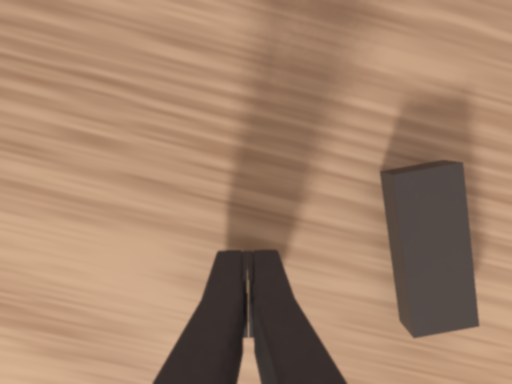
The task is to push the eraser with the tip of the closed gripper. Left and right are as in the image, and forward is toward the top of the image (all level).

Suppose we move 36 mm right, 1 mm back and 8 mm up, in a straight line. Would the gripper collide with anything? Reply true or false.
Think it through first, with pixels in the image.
Path of the gripper's tip: [247, 276] to [371, 289]
Height above the table: 7 mm to 14 mm
Nothing is in the way.
Answer: false

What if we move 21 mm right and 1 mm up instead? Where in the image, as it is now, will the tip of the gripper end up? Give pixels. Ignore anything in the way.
[314, 277]
